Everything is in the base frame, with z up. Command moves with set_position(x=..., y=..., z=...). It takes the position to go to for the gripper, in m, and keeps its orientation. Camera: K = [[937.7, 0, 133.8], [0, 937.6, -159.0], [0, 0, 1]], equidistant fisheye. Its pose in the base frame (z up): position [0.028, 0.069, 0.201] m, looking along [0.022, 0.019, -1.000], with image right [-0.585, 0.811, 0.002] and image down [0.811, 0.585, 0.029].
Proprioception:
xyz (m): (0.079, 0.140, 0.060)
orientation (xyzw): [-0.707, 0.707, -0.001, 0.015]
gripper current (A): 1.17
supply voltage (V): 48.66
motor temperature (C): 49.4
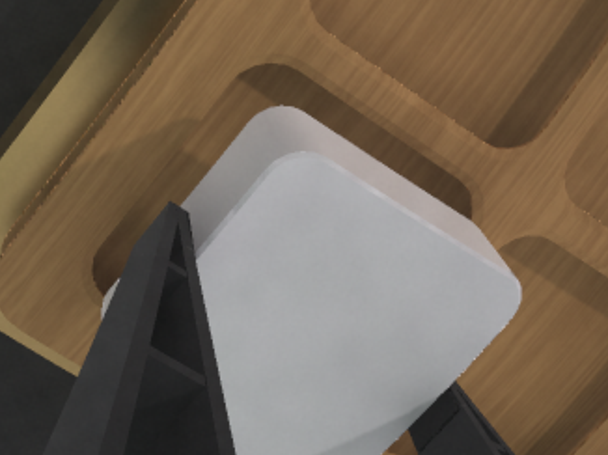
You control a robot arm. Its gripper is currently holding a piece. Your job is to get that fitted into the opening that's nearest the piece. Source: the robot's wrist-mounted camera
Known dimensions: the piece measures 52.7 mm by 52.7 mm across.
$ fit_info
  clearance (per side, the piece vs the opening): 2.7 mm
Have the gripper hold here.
set_position(x=0.079, y=0.140, z=0.060)
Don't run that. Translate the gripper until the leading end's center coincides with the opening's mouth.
set_position(x=0.078, y=0.140, z=0.048)
